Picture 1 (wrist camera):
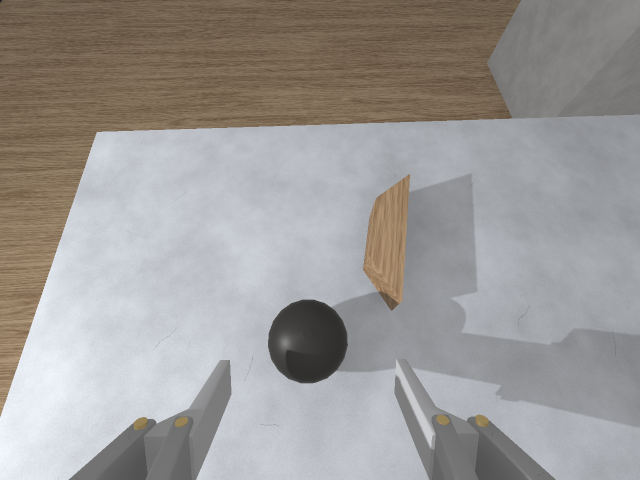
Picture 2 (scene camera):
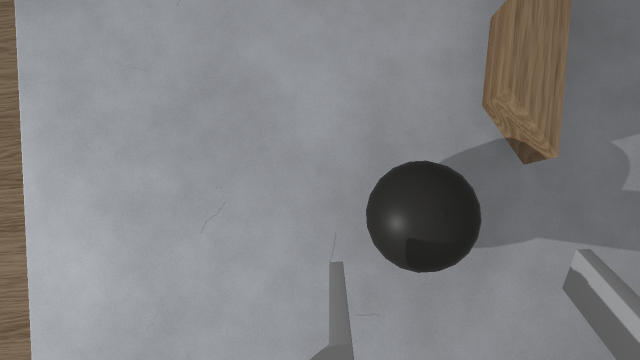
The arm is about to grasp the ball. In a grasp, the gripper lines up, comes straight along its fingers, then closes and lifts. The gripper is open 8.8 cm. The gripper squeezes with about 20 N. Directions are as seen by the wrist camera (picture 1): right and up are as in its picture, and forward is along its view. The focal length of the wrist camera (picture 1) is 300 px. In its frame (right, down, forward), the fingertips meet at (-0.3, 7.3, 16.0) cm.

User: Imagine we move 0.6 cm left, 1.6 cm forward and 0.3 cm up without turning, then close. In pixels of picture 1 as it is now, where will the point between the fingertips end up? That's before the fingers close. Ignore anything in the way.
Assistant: (303, 358)

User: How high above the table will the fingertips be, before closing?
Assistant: 4.4 cm

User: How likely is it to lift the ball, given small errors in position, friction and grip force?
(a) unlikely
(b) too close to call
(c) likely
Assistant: a

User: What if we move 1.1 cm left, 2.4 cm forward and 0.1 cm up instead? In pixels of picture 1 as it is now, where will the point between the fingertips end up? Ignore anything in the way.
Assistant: (296, 357)

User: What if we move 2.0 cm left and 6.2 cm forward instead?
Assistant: (289, 338)

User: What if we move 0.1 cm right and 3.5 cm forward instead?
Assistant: (316, 352)
